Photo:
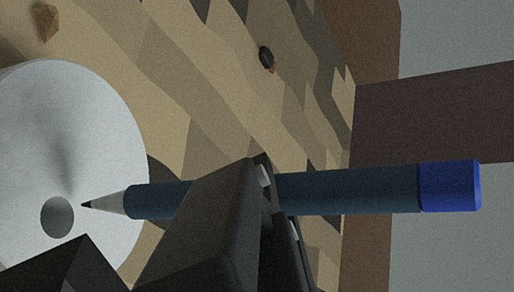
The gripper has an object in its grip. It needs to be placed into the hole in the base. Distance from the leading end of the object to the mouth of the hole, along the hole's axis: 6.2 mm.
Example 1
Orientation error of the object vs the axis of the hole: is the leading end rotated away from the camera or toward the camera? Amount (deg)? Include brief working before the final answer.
Leading end at (81, 204)
50 mm back along its center line: (186, 199)
If it were straight, that would be at (185, 199)
The difference has a component of 0.7 px away from the camera
At about 1.68 px/mm, that's 0.7 / 1.68 = 0.4 mm
Its rear end leans asin(0.4 / 50) = 0° that way
Answer: 0 deg

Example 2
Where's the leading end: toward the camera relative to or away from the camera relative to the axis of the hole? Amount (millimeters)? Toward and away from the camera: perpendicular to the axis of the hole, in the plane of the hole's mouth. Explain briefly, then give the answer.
Leading end at (81, 204), hole at (57, 217)
Gap along the axis ≈ 6.2 mm
Pushed straight in, it lands at (71, 205)
Its miss has a component of 13.7 px away from the camera
Scale that way ≈ 1.99 px/mm
Offset = 13.7 / 1.99 = 6.9 mm
Answer: away, 6.9 mm
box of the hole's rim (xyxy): [40, 196, 74, 238]
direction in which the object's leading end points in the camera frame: [-0.85, 0.04, 0.52]
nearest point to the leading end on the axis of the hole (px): (68, 217)
